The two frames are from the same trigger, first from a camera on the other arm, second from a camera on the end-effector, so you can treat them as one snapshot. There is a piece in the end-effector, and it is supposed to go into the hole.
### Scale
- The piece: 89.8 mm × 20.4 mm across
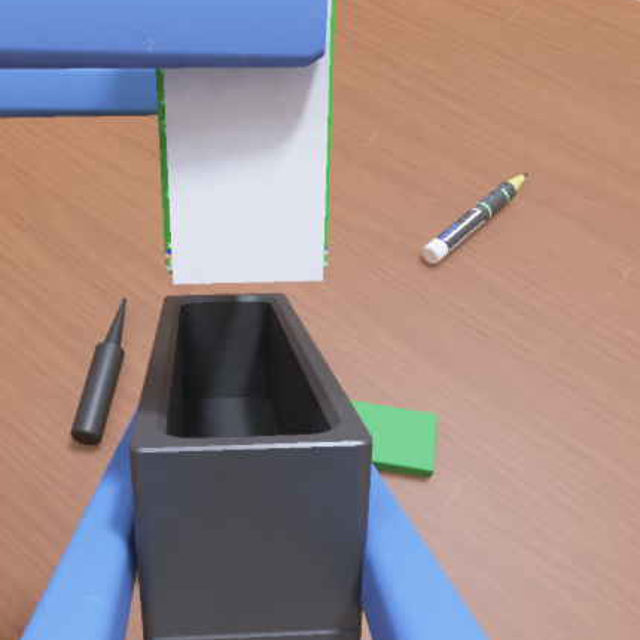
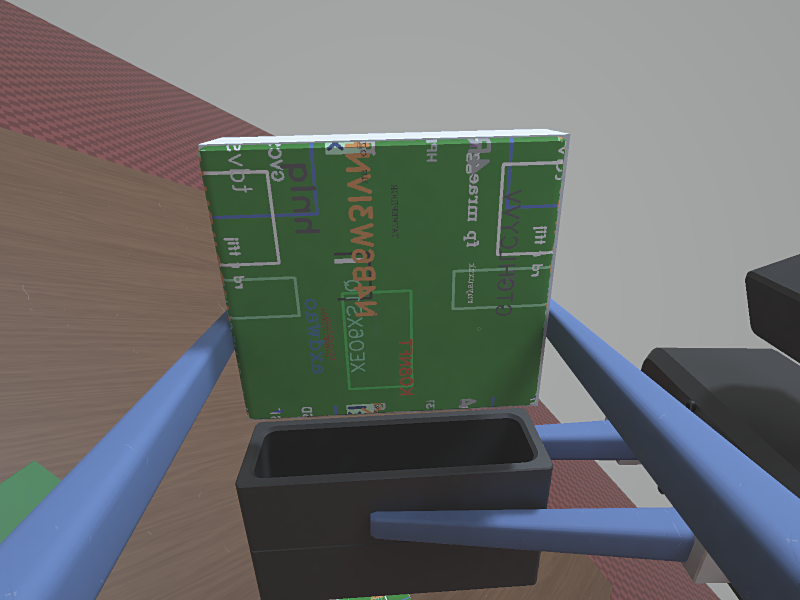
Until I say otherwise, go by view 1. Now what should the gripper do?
It's lined up and straight, so guide it straight in.
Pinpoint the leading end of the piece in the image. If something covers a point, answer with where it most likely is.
(231, 239)
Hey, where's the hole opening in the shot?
(233, 342)
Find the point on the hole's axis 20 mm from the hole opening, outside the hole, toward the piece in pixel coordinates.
(232, 236)
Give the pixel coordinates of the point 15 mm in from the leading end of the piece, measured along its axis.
(230, 151)
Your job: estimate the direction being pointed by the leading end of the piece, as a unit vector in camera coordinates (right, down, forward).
[0.01, 0.93, 0.36]
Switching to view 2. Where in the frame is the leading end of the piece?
(392, 395)
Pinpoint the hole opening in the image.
(394, 442)
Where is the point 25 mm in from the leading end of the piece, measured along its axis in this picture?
(390, 327)
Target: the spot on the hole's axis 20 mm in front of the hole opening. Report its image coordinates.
(392, 394)
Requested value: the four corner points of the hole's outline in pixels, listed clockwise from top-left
(265, 428), (517, 414), (537, 458), (250, 475)
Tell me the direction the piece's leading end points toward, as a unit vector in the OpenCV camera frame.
[0.02, 0.91, 0.40]
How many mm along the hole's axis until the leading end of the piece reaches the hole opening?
19.6 mm
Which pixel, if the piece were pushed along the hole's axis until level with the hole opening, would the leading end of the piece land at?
(394, 442)
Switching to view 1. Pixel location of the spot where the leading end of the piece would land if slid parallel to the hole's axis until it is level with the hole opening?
(233, 342)
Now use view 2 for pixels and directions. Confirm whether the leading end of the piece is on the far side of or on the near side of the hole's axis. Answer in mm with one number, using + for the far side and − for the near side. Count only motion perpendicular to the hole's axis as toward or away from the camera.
0.0
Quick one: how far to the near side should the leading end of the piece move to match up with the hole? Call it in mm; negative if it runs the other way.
0.0
